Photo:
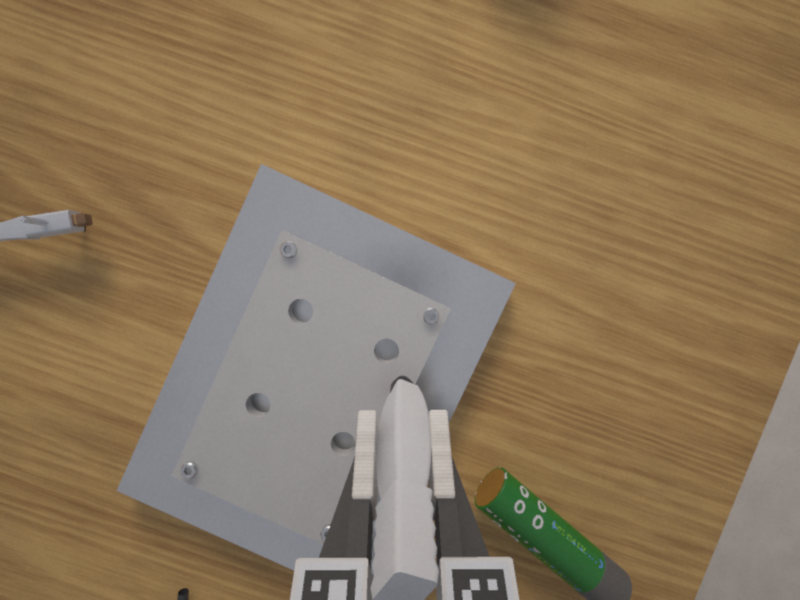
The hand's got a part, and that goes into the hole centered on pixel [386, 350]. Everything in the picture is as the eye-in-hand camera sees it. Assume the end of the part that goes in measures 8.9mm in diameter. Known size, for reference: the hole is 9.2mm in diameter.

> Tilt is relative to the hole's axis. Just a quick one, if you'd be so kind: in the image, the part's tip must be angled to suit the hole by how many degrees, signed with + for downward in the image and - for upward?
+25°
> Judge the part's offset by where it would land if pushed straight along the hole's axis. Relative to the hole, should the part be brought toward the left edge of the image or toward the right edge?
It should be brought toward the left edge.
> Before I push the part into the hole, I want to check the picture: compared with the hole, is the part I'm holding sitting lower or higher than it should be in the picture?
lower
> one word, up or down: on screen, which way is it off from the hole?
down
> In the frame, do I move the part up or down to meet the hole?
up
